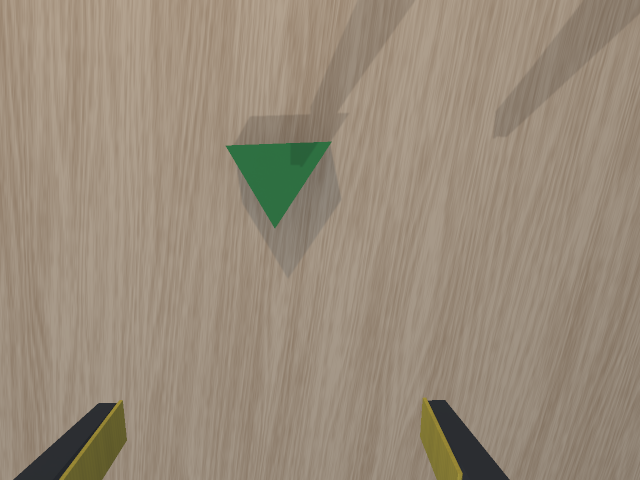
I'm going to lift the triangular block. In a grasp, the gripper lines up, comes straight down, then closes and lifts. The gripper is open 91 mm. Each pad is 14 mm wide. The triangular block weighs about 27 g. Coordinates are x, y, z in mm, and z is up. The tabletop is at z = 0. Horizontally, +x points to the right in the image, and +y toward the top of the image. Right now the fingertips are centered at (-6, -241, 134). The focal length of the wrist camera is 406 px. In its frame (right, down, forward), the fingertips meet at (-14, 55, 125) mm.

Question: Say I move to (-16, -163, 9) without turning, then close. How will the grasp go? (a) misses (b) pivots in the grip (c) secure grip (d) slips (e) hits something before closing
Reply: c
